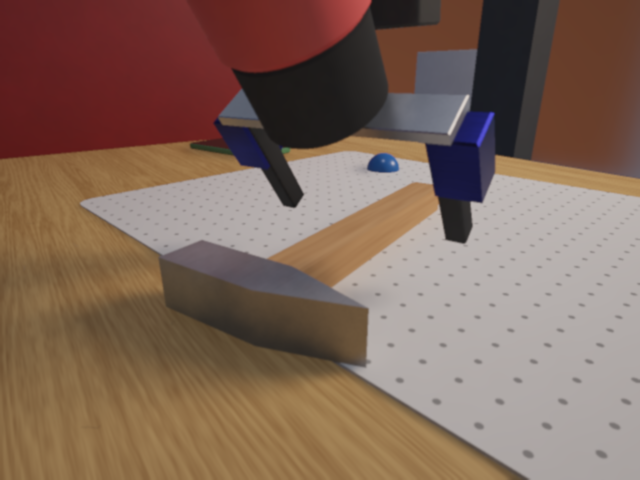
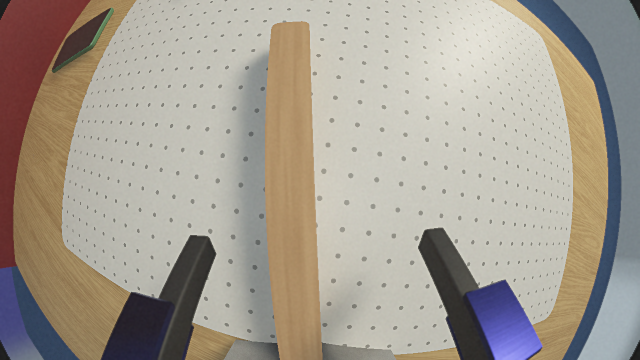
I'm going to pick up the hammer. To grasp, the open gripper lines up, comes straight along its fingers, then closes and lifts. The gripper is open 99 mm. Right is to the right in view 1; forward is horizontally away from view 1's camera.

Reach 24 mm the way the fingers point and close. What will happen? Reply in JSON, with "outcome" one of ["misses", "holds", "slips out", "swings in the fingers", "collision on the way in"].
{"outcome": "swings in the fingers"}

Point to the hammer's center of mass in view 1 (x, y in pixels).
(265, 284)
